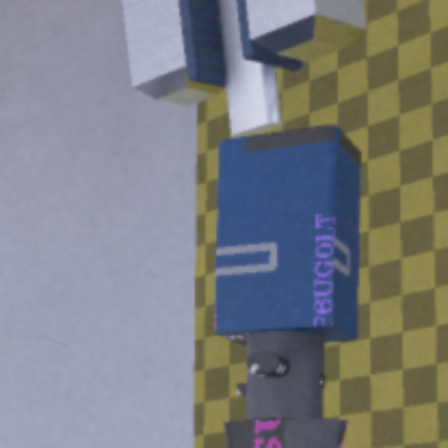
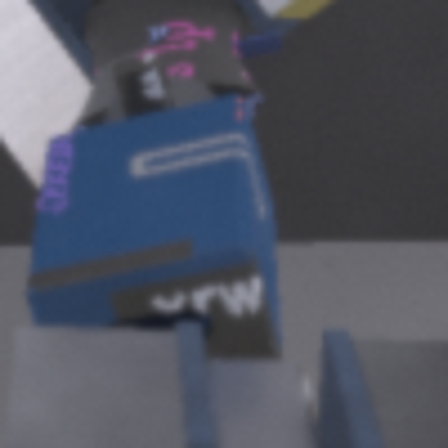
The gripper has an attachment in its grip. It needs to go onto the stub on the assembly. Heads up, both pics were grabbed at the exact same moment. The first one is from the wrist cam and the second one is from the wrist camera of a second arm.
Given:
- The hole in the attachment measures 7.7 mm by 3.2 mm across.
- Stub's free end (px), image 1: (256, 130)
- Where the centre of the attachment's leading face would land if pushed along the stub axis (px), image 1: (287, 115)

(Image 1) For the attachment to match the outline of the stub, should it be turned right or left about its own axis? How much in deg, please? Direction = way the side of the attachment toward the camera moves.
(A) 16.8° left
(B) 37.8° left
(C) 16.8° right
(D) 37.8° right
A
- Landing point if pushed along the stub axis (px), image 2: (155, 353)

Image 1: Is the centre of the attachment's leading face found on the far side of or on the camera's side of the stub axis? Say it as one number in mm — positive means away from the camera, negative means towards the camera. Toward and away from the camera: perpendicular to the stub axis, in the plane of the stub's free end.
-4.9
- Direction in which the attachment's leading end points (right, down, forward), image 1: [0.03, -1.00, 0.06]
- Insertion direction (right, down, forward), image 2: [-0.02, 0.26, -0.96]

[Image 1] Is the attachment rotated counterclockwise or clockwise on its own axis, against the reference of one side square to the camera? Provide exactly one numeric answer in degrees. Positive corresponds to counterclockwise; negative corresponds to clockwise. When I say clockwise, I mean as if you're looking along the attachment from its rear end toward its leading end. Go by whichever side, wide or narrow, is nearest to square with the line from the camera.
+20.5

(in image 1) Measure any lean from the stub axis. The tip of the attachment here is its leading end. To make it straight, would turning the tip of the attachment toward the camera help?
Yes
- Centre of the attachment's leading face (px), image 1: (290, 145)

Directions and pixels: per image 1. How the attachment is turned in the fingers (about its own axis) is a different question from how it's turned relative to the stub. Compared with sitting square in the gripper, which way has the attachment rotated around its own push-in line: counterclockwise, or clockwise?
It has rotated counterclockwise, by 25.2 degrees.

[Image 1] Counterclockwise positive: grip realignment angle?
-25.2°

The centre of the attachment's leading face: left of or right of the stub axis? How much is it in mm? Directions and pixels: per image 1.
3.9 mm right

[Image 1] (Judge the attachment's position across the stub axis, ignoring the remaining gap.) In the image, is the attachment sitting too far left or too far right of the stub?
Right

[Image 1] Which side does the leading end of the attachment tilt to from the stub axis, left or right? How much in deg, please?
7.5° right

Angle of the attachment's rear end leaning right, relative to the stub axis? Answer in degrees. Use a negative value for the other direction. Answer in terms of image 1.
-7.5
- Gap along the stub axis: 3.6 mm
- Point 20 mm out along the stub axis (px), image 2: (233, 283)
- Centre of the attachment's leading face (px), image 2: (154, 335)
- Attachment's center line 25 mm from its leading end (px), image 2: (161, 169)
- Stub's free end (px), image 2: (249, 381)
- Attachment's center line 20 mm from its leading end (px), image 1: (286, 308)
